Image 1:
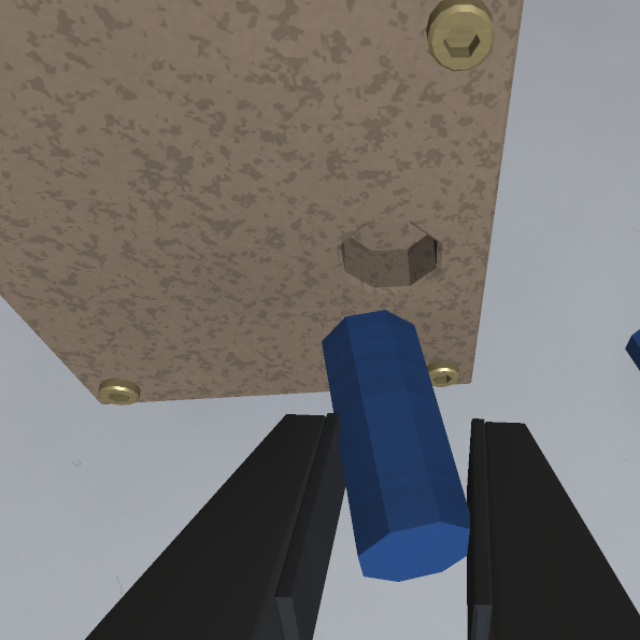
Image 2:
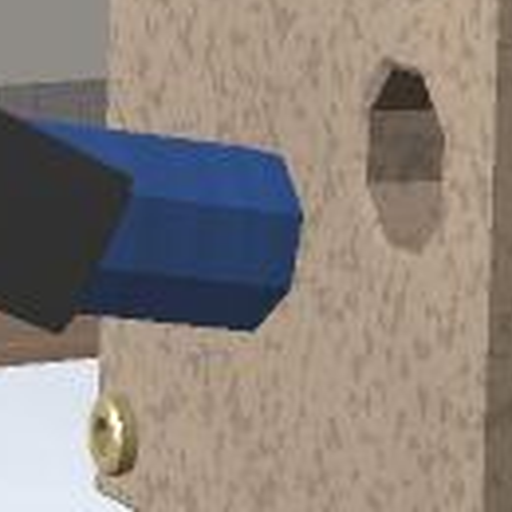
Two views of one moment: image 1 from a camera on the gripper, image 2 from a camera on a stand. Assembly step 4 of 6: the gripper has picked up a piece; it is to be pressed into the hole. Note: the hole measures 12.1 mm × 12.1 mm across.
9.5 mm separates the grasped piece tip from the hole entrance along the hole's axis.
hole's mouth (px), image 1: x=390, y=260
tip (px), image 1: x=370, y=346
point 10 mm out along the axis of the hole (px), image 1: x=393, y=323
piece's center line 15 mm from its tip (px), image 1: x=391, y=439
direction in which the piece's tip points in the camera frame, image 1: [-0.23, -0.78, 0.58]
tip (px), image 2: x=248, y=238
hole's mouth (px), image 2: x=398, y=161
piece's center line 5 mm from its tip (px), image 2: x=187, y=231
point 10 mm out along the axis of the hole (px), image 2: x=265, y=167
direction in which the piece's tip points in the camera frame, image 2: [0.81, 0.19, 0.55]
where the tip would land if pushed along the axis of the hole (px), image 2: x=375, y=232
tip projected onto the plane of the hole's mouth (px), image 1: x=368, y=288
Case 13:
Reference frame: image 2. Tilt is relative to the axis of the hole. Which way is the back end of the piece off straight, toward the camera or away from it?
Toward the camera, by 10°.
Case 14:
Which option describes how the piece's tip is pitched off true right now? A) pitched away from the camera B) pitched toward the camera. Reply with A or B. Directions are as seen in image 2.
A
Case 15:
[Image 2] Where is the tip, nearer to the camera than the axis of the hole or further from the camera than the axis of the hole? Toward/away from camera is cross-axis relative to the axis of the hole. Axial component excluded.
further
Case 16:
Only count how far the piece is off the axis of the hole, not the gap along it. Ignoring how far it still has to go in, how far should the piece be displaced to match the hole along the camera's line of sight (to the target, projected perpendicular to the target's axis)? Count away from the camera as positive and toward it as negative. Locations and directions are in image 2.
-4.1 mm
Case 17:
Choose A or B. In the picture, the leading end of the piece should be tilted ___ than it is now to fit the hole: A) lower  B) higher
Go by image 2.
B
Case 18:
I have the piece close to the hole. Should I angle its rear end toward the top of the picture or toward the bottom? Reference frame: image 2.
Bottom
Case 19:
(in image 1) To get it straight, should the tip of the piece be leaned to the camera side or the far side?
Lean it 10° to the camera side.
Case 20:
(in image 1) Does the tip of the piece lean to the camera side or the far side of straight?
It leans to the far side, by 10°.
